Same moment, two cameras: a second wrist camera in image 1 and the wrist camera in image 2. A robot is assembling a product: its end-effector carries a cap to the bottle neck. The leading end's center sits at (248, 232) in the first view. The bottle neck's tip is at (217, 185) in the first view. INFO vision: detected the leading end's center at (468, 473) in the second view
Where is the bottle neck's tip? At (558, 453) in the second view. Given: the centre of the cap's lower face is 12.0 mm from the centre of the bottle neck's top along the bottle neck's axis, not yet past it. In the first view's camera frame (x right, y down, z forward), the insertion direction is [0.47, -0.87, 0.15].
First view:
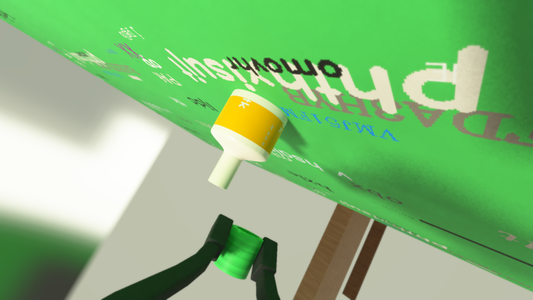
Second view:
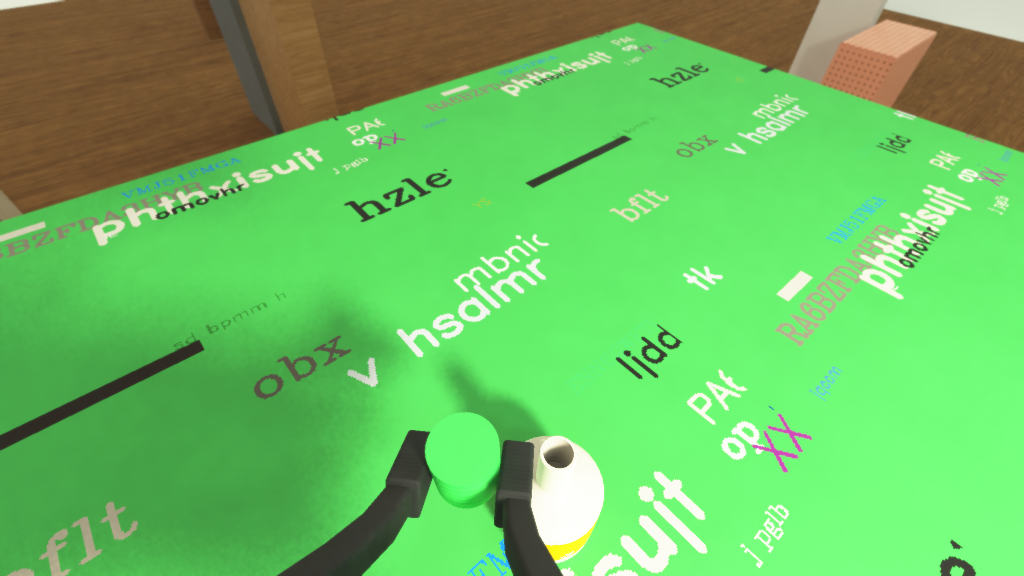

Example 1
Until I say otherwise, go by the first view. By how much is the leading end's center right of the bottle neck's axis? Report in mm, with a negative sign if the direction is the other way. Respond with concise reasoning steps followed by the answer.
Leading end at (248, 232), bottle neck at (217, 185)
Gap along the axis ≈ 12.0 mm
Pushed straight on, it lands at (259, 209)
Its miss has a component of 48.9 px right
Scale that way ≈ 1.97 px/mm
Offset = 48.9 / 1.97 = 24.8 mm
Answer: 24.8
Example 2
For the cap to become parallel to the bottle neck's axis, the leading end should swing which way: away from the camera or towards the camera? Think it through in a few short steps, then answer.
Leading end at (248, 232)
10 mm back along its center line: (238, 252)
If it were straight, that would be at (237, 251)
The difference has a component of 0.4 px towards the camera
At about 0.62 px/mm, that's 0.4 / 0.62 = 0.6 mm
Its tail end leans asin(0.6 / 10) = 3° that way, so its leading end points away from the camera
Answer: towards
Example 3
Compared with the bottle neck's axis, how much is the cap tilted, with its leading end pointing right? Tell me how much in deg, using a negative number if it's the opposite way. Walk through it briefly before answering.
Leading end at (248, 232)
10 mm back along its center line: (238, 252)
If it were straight, that would be at (237, 251)
The difference has a component of 0.5 px right
At about 2.12 px/mm, that's 0.5 / 2.12 = 0.2 mm
Its tail end leans asin(0.2 / 10) = 1° that way, so its leading end points left
Answer: -1
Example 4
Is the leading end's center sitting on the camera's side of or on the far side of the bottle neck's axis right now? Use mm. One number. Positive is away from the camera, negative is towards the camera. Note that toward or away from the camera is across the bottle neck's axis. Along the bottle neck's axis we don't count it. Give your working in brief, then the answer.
The first view: leading end at (248, 232), bottle neck at (217, 185)
The second view: leading end at (468, 473), bottle neck at (558, 453)
Let g be the gap along the axis, d the offset away from the first view's camera, and s the offset to the right in the first view
s ≈ 24.8 mm
In the first view it looks 12.9 mm out along the axis: 1.0 g - 0.07 d + 0.01 s = 12.9
In the second view it looks -10.8 mm out along the axis: 0.43 g + 0.87 d - 0.23 s = -10.8
Solving: g = 11.8 mm, d = -11.7 mm
Answer: -11.7
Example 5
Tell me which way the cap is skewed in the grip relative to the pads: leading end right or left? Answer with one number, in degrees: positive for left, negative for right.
1
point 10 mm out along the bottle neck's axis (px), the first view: (207, 202)
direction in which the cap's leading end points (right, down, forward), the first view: [0.44, -0.87, 0.22]
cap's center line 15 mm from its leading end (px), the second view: (463, 452)
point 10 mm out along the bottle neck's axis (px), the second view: (562, 437)
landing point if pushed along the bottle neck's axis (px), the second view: (470, 491)
